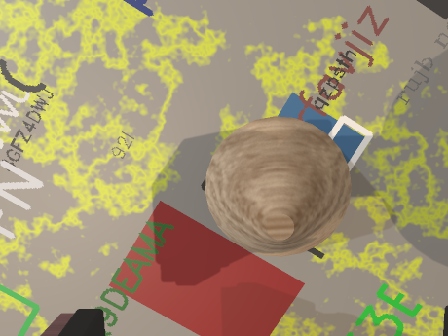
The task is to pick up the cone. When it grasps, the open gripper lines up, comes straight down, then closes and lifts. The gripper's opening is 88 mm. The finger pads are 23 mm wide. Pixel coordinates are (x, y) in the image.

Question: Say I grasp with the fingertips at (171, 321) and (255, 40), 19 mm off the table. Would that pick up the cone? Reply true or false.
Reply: false
